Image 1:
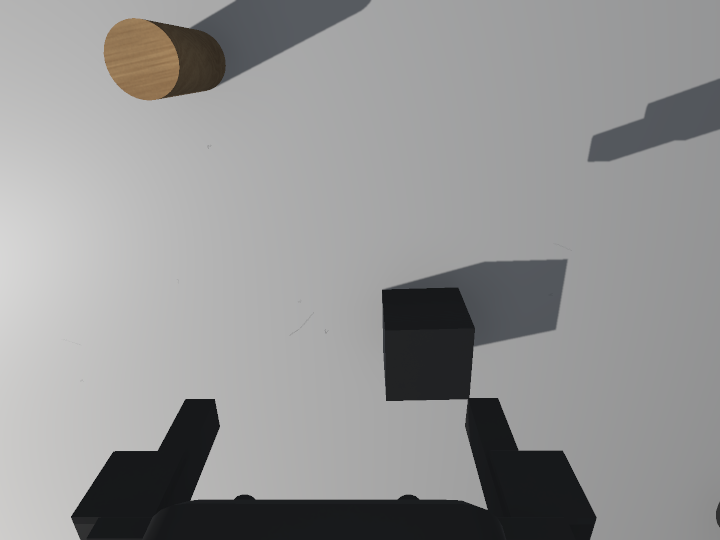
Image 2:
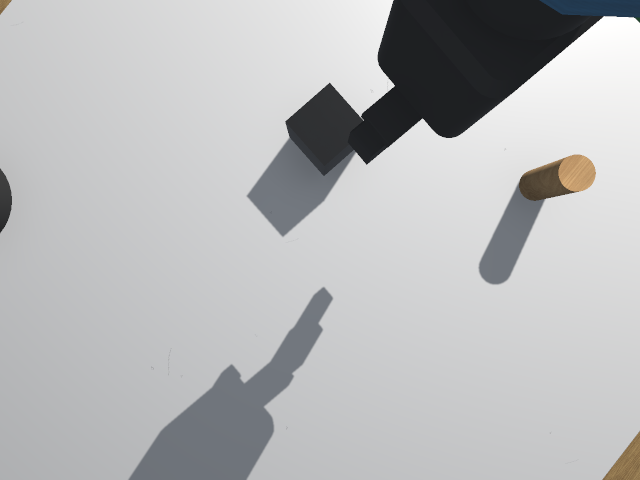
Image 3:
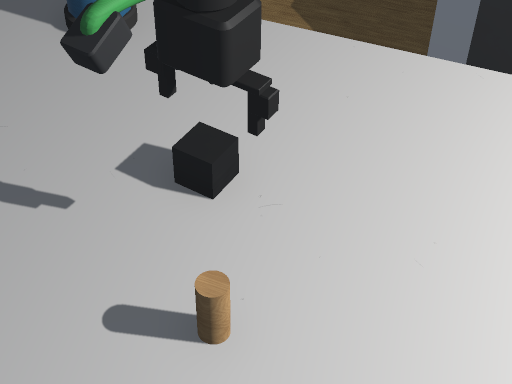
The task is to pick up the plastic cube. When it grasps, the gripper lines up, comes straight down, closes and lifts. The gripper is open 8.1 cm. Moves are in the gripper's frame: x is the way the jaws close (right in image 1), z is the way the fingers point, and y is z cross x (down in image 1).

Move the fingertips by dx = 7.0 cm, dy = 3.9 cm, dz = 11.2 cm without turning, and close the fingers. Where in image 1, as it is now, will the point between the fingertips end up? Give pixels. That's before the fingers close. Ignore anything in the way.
[471, 327]

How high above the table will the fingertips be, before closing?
1.8 cm

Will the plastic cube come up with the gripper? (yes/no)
no

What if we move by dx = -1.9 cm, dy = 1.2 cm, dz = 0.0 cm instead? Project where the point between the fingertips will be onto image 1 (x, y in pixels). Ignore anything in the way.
[285, 438]

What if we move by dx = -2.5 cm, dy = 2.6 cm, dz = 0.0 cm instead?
[273, 467]
